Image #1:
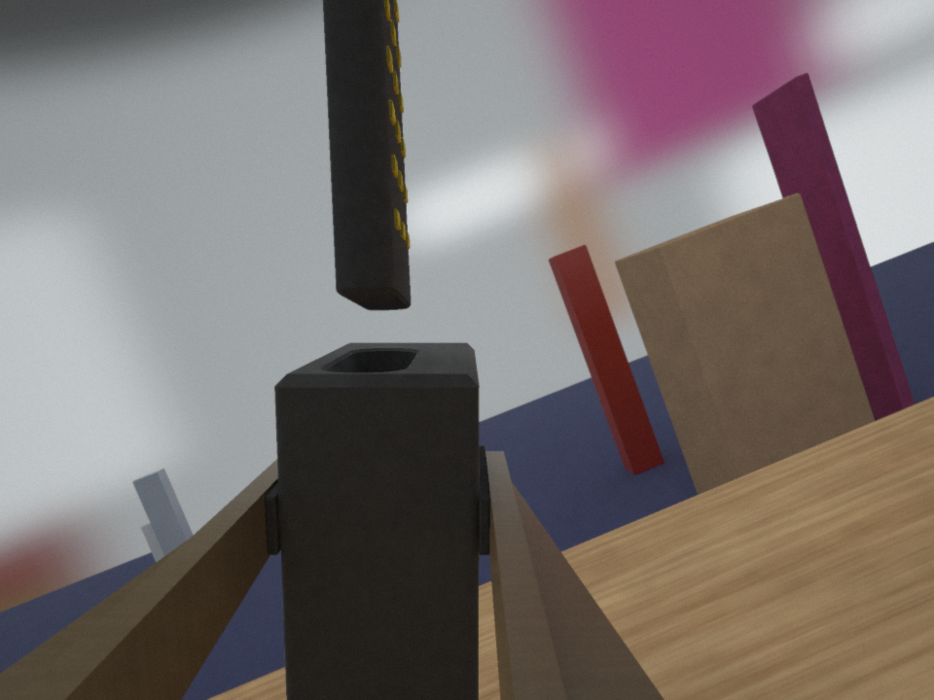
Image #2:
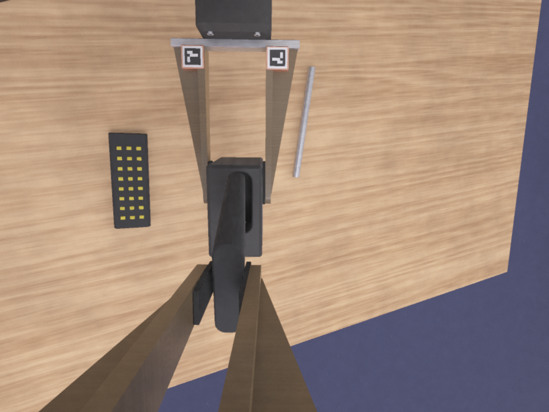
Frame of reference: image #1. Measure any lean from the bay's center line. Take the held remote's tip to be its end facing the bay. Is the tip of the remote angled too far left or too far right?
Too far right
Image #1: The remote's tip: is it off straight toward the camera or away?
Toward, by 8°.
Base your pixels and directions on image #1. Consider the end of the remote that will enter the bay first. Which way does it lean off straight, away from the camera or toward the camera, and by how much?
Toward the camera, 8°
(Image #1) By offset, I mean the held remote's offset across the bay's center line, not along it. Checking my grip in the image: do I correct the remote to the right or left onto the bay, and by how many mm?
Left, 0.8 mm
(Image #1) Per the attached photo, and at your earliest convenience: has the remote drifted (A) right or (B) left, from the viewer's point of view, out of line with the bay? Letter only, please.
A
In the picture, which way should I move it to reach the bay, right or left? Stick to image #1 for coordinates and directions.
left
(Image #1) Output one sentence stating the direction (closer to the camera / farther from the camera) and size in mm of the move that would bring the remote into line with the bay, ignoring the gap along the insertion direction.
Move it 4.7 mm farther from the camera.
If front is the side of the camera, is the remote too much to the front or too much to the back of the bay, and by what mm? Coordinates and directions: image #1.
Too much to the front, 4.7 mm.
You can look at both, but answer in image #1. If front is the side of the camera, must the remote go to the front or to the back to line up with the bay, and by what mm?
To the back, 4.7 mm.
